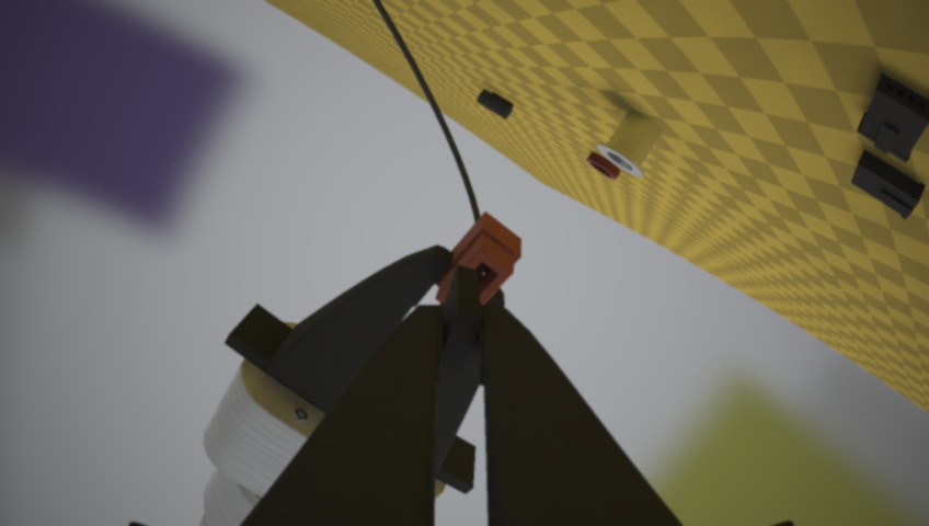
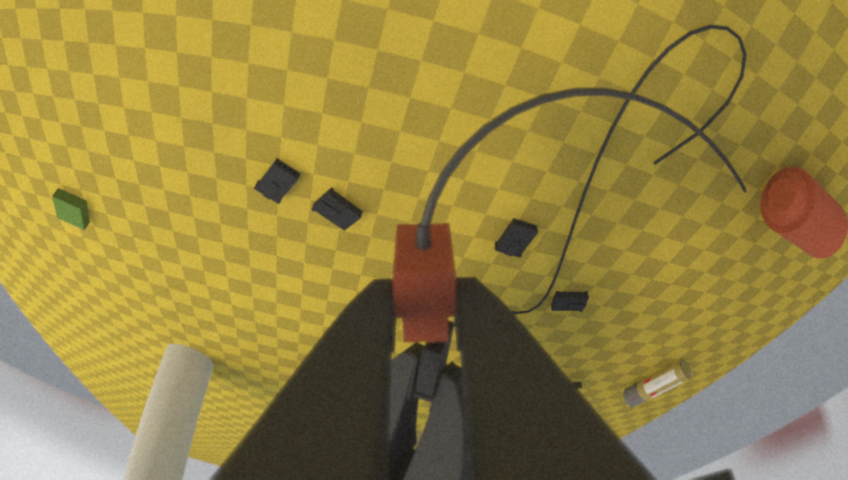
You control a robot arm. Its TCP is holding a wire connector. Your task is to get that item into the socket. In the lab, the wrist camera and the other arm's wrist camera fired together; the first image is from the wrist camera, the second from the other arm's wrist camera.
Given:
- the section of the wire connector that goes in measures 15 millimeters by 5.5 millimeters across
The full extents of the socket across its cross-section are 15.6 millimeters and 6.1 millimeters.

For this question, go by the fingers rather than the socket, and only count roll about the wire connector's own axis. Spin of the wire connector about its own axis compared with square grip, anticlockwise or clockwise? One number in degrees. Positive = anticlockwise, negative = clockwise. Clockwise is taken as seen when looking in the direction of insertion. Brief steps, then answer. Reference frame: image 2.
Across its leading end, its midline runs from (430, 331) to (448, 337)
Square in the fingers, that would run from (432, 330) to (447, 338)
So it's rolled about 17° clockwise
So: -17
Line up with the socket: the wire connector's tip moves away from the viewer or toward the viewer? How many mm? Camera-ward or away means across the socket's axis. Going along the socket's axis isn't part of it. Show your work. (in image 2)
Image 2: leading end at (439, 334), socket at (425, 317)
Image 1: leading end at (459, 290), socket at (473, 287)
Let g be the gap along the axis, d the offset away from image 2's camera, and s the offset to the right in image 2
s ≈ 4.2 mm
In image 2 it looks 5.3 mm out along the axis: 0.76 g - 0.65 d + 0.01 s = 5.3
In image 1 it looks -3.5 mm across the axis (right is positive): 0.45 d - 0.89 s = -3.5
Solving: g = 7.4 mm, d = 0.5 mm
So: 0.5 mm toward
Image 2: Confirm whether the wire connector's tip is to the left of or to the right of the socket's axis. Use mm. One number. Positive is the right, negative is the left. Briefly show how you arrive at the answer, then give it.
Leading end at (439, 334), socket at (425, 317)
Gap along the axis ≈ 7.2 mm
Pushed straight in, it lands at (439, 316)
Its miss has a component of 14.6 px to the right
Scale that way ≈ 3.49 px/mm
Offset = 14.6 / 3.49 = 4.2 mm
So: 4.2
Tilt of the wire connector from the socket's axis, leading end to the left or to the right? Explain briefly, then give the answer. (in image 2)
Leading end at (439, 334)
20 mm back along its center line: (431, 376)
If it were straight, that would be at (439, 378)
The difference has a component of 7.7 px to the left
At about 3.06 px/mm, that's 7.7 / 3.06 = 2.5 mm
Its rear end leans asin(2.5 / 20) = 7° that way, so its leading end points to the right
So: Right
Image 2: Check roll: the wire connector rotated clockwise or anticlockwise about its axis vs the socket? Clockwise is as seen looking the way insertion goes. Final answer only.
Anticlockwise
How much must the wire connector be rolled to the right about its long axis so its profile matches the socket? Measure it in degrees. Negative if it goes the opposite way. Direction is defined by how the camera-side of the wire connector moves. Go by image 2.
20
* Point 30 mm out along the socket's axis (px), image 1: (461, 350)
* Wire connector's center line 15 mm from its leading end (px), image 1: (459, 323)
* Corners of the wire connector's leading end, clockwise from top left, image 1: (457, 263), (477, 269), (460, 314), (441, 310)
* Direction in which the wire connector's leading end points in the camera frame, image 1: [-0.01, -0.48, 0.88]
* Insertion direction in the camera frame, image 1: [0.11, -0.44, 0.89]
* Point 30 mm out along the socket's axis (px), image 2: (426, 385)
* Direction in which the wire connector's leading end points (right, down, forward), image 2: [0.11, -0.84, -0.53]
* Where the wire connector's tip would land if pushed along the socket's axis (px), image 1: (462, 277)
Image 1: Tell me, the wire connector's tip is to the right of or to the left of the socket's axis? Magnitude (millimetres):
3.6 mm left
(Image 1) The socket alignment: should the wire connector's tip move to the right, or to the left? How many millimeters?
3.6 mm right
